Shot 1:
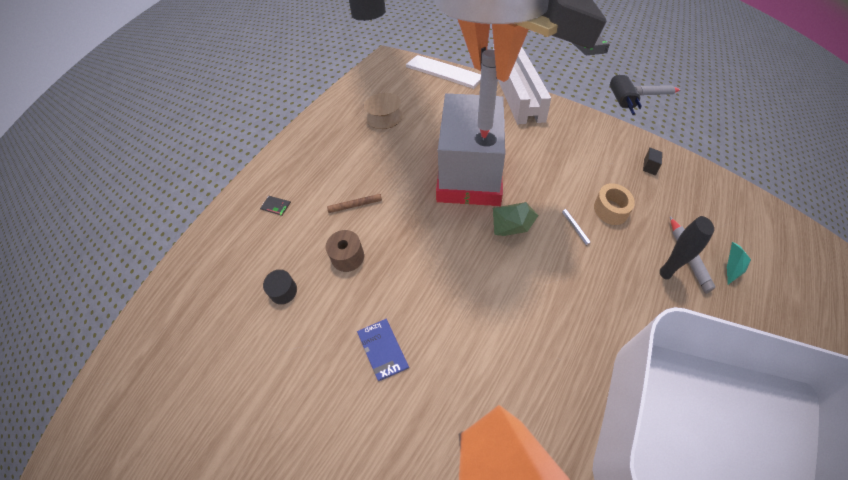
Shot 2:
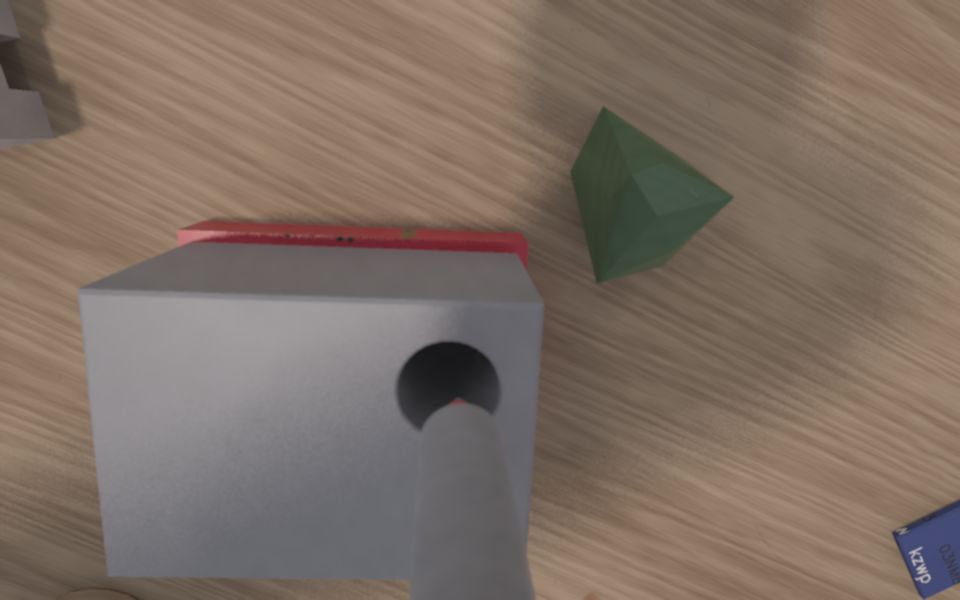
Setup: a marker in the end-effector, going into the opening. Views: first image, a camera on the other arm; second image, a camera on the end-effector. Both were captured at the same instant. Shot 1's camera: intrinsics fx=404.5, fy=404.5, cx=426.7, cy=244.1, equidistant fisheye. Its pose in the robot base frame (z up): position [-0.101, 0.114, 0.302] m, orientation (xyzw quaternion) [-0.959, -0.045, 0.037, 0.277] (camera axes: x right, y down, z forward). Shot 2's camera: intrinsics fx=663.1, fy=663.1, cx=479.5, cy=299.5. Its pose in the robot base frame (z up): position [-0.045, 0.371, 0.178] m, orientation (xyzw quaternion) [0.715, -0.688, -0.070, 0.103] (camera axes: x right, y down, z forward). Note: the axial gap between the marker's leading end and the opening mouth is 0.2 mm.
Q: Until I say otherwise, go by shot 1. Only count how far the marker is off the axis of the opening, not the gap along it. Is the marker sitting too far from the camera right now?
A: No
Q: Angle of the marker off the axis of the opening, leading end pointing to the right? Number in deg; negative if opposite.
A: -1
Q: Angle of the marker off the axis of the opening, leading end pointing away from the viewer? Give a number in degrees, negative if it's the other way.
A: 1
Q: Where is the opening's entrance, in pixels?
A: (485, 138)
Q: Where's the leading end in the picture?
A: (483, 139)
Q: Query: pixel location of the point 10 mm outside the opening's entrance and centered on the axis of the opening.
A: (486, 129)
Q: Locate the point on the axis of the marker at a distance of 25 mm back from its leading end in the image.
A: (485, 117)
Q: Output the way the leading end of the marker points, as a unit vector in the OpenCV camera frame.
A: [0.03, 0.52, 0.85]
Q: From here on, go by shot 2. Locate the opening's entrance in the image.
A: (448, 391)
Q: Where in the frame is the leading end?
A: (458, 401)
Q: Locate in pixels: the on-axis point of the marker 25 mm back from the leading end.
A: (462, 467)
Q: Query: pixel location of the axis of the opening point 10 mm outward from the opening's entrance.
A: (448, 414)
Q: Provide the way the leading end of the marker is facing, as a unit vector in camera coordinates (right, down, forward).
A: [-0.06, -0.23, 0.97]
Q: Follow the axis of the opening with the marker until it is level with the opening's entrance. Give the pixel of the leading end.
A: (458, 400)
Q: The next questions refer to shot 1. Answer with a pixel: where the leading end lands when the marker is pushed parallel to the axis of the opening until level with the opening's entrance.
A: (483, 139)
